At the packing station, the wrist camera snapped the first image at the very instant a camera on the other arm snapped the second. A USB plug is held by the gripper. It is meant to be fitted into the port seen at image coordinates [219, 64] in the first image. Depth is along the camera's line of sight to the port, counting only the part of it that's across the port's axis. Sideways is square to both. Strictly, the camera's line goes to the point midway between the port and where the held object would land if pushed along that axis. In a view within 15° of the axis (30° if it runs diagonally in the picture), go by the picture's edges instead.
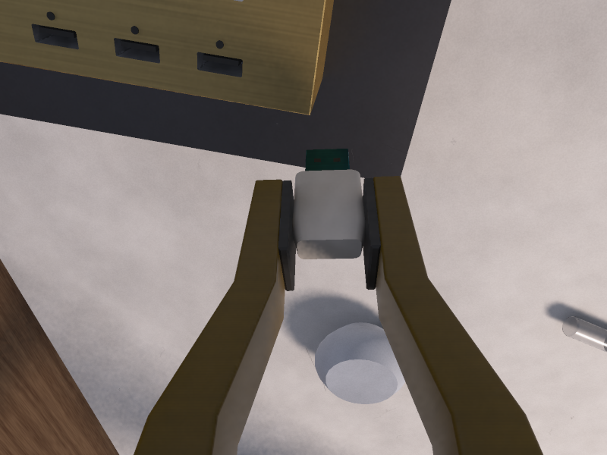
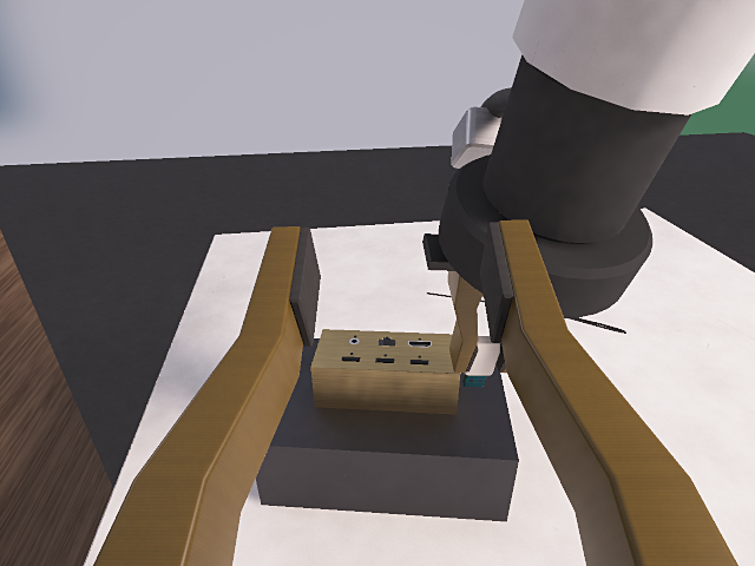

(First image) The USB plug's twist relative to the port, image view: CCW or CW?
CCW
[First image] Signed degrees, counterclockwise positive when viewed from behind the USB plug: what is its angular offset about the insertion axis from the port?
+10
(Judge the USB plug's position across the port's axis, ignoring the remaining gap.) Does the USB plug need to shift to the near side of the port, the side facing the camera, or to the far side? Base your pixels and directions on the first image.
near
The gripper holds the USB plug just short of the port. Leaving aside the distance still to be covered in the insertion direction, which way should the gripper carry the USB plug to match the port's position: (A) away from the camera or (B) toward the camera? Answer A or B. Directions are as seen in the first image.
B
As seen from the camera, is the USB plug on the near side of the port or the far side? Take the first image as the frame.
far
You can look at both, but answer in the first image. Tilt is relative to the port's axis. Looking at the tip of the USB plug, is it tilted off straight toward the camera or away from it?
Toward
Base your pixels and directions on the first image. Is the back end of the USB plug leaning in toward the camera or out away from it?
away
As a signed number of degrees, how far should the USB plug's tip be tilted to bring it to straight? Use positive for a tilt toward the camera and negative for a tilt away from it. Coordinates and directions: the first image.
-4°
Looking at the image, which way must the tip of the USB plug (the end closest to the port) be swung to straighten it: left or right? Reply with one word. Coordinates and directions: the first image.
right
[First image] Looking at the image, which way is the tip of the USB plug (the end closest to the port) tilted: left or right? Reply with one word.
left
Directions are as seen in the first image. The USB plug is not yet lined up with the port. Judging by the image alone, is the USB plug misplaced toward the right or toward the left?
Toward the right
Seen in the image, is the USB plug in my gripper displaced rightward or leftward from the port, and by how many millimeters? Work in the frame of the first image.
Rightward, 37.0 mm
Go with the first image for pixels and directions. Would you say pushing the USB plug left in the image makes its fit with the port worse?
No
